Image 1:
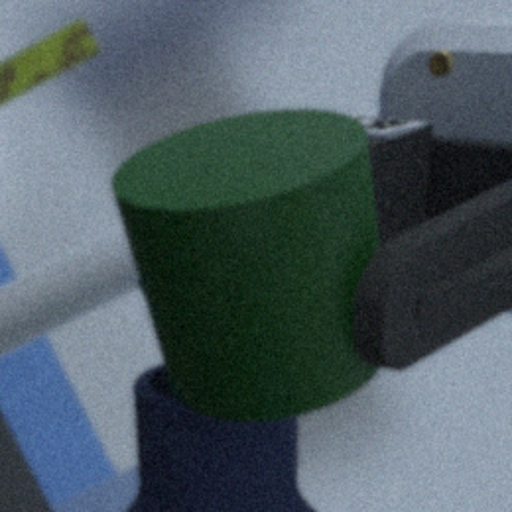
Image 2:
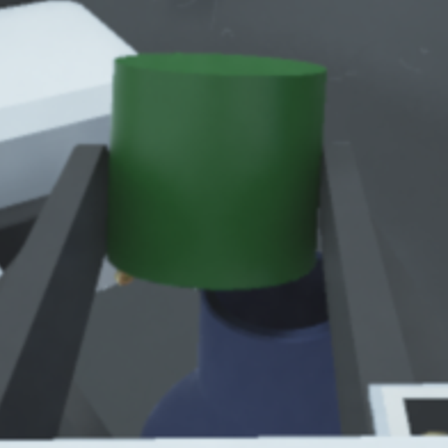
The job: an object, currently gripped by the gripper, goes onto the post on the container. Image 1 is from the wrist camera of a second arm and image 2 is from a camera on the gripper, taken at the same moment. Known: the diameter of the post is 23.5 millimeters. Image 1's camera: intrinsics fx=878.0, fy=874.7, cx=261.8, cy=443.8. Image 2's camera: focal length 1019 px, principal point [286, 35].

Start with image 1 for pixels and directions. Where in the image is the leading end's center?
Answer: [278, 356]

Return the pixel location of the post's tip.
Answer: [216, 379]

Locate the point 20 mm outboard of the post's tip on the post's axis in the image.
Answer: [213, 236]

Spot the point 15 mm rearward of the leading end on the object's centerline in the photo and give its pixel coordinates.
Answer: [257, 254]

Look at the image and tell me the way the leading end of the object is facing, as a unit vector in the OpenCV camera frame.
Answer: [0.18, 0.78, 0.60]

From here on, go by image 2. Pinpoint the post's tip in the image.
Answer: [281, 287]

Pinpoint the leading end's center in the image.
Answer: [211, 257]

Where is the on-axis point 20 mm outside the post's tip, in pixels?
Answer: [290, 166]

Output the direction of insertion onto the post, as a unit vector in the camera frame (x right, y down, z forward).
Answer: [-0.06, 0.93, 0.37]

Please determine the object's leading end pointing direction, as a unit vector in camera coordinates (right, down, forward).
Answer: [-0.05, 1.00, 0.07]

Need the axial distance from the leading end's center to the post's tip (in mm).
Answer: 5.1 mm

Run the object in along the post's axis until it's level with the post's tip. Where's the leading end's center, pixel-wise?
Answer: [210, 286]

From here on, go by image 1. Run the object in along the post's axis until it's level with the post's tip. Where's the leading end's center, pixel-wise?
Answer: [277, 392]

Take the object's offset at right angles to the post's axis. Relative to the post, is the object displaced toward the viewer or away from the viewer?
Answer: Toward the viewer

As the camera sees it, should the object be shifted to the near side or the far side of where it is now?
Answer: the far side

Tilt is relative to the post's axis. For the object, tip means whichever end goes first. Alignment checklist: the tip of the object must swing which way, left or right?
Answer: left

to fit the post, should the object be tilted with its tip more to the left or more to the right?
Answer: left

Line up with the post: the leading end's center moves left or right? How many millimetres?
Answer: Left, 8.5 mm

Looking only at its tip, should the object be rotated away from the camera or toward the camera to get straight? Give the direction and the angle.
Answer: Toward the camera, 15°

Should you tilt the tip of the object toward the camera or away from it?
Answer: toward

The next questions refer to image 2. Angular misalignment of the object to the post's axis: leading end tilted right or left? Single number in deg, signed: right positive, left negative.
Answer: 0
